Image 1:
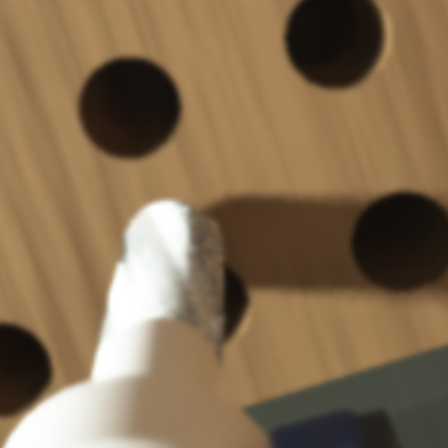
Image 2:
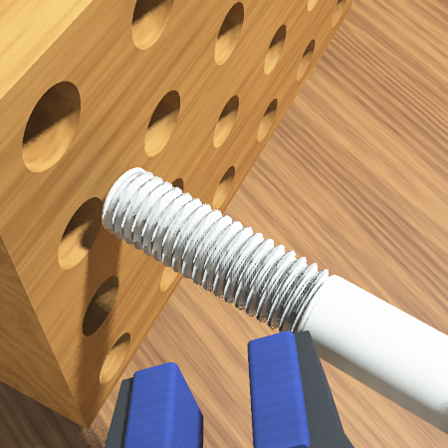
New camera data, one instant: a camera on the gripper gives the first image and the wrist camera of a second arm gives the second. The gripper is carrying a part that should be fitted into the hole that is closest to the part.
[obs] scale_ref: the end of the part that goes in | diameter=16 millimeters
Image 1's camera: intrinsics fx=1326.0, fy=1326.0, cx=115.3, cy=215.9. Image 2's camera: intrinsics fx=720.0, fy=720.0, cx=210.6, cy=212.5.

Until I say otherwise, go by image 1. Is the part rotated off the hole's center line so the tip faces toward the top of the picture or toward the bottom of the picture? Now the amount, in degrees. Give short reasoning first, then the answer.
Tip at (173, 245)
50 mm back along its center line: (158, 378)
If it were straight, that would be at (160, 328)
The difference has a component of 50.9 px toward the bottom of the picture
At about 7.83 px/mm, that's 50.9 / 7.83 = 6.5 mm
Its rear end leans asin(6.5 / 50) = 7° that way, so its tip points toward the top of the picture
Answer: 7° up
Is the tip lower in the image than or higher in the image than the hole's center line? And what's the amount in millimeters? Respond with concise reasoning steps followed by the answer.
Tip at (173, 245), hole at (199, 307)
Gap along the axis ≈ 3.2 mm
Pushed straight in, it lands at (174, 241)
Its miss has a component of 65.3 px toward the top of the picture
Scale that way ≈ 6.0 px/mm
Offset = 65.3 / 6.0 = 10.9 mm
Answer: 10.9 mm higher
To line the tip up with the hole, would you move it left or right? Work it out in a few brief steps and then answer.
Tip at (173, 245), hole at (199, 307)
Gap along the axis ≈ 3.2 mm
Pushed straight in, it lands at (174, 241)
Its miss has a component of 25.5 px left
Scale that way ≈ 6.16 px/mm
Offset = 25.5 / 6.16 = 4.1 mm
Answer: right
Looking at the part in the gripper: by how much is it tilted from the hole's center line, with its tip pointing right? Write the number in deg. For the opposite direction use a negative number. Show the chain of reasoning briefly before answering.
Tip at (173, 245)
50 mm back along its center line: (158, 378)
If it were straight, that would be at (160, 328)
The difference has a component of 1.9 px left
At about 8.12 px/mm, that's 1.9 / 8.12 = 0.2 mm
Its rear end leans asin(0.2 / 50) = 0° that way
Answer: 0
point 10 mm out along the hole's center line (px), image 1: (198, 323)
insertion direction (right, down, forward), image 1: [0.08, -0.18, 0.98]
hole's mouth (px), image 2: (81, 233)
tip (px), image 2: (123, 198)
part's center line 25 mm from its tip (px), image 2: (217, 252)
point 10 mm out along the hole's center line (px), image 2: (121, 252)
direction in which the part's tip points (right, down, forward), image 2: [-0.82, -0.45, 0.35]
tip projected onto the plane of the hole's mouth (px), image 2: (110, 193)
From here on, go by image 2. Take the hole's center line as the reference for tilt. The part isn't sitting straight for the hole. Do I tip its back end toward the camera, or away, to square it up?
Away
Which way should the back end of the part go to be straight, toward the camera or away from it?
Away from the camera, by 6°.
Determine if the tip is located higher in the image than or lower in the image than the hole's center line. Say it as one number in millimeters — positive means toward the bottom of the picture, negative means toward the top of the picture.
-10.5
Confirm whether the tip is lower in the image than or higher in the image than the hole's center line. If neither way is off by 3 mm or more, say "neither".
higher
